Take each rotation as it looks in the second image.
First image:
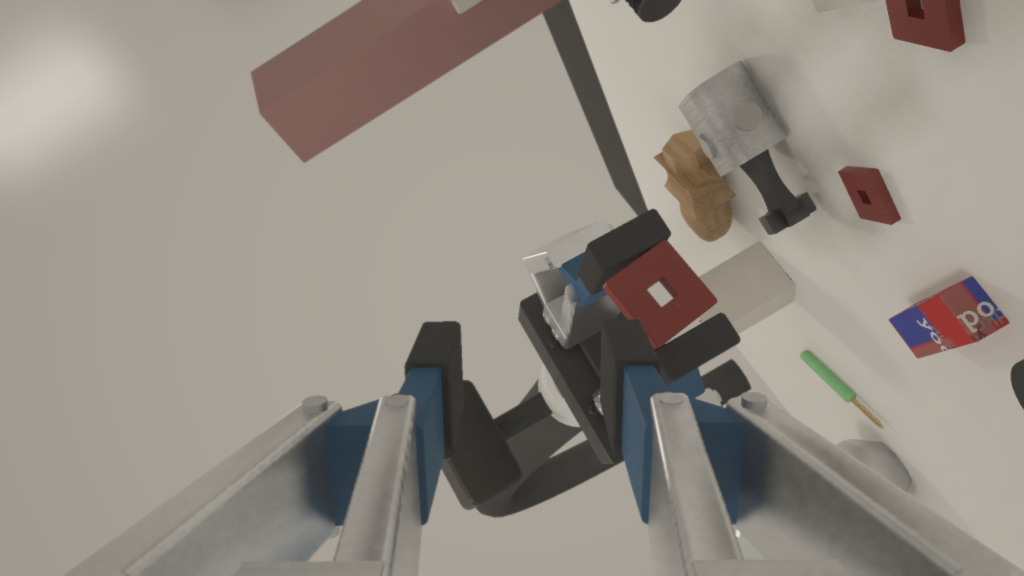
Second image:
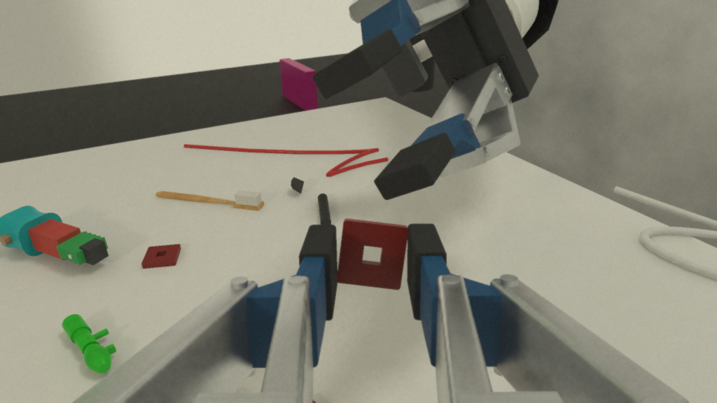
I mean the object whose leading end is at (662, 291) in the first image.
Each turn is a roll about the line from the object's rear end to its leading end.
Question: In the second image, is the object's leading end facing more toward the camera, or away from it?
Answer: Away
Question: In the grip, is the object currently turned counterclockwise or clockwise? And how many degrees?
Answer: Clockwise, 8°
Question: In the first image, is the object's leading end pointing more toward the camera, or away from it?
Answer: Toward
